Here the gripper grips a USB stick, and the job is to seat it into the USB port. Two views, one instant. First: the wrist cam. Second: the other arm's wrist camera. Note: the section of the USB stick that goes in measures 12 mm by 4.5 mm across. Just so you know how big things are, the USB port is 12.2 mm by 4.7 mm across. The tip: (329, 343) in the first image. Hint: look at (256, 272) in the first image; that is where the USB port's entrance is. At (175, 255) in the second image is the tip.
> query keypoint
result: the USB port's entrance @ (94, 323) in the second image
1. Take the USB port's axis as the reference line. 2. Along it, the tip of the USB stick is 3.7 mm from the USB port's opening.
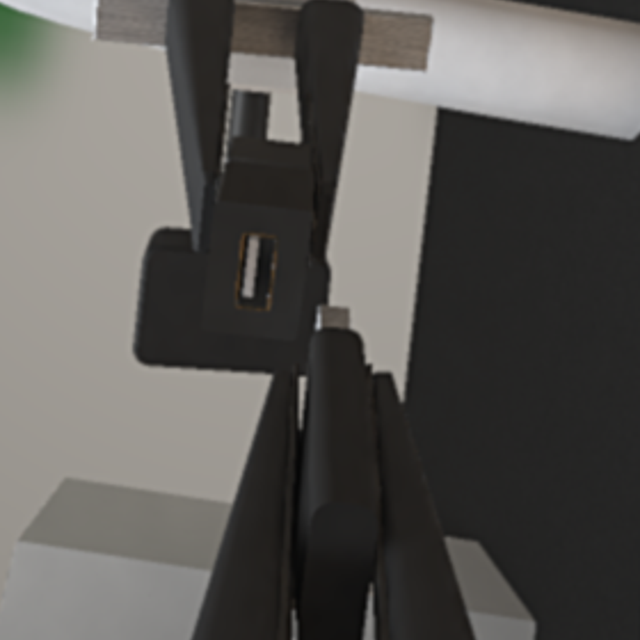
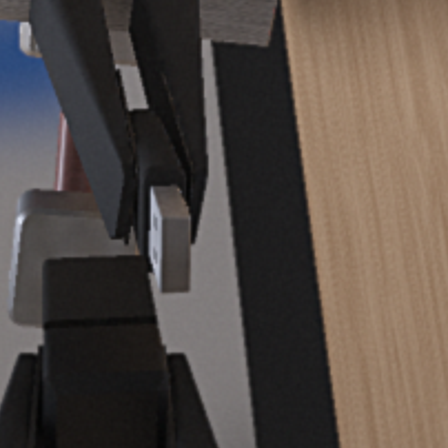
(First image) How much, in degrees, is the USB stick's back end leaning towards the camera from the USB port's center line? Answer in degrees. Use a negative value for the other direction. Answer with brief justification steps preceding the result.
If it were straight, the USB stick would be seen about 37° from end-on
It's seen about 29° from end-on
Its back end leans 37 - 29 = 8° towards the camera, so its tip points away from the camera
Answer: +8

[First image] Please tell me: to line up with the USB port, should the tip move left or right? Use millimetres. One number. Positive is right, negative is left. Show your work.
Tip at (329, 343), USB port at (256, 272)
Gap along the axis ≈ 3.7 mm
Pushed straight in, it lands at (329, 327)
Its miss has a component of 76.7 px right
Scale that way ≈ 6.63 px/mm
Offset = 76.7 / 6.63 = 11.6 mm
Answer: -11.6

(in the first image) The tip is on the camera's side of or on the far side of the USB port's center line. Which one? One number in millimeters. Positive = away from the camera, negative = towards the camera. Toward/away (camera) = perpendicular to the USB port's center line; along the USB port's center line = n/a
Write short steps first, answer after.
Tip at (329, 343), USB port at (256, 272)
Gap along the axis ≈ 3.7 mm
Pushed straight in, it lands at (329, 327)
Its miss has a component of 51.1 px away from the camera
Scale that way ≈ 5.81 px/mm
Offset = 51.1 / 5.81 = 8.8 mm
Answer: +8.8

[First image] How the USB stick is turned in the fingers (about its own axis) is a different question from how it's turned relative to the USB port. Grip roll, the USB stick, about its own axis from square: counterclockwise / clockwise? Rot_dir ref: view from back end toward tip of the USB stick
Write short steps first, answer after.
Across its tip, its midline runs from (314, 342) to (344, 345)
Square in the fingers, that would run from (314, 344) to (345, 343)
So it's rolled about 7° clockwise
Answer: Clockwise

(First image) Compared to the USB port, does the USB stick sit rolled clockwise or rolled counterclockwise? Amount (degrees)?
0°

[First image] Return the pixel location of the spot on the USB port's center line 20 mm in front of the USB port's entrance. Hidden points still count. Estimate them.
(244, 362)

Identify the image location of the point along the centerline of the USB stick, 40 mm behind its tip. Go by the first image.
(335, 543)

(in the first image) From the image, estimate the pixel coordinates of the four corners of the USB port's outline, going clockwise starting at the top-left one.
(244, 234), (276, 237), (267, 309), (236, 305)

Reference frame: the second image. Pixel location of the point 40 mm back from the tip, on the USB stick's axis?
(143, 159)

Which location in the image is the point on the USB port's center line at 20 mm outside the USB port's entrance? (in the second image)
(87, 242)

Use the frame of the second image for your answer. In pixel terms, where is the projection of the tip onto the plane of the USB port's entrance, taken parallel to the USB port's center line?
(179, 271)
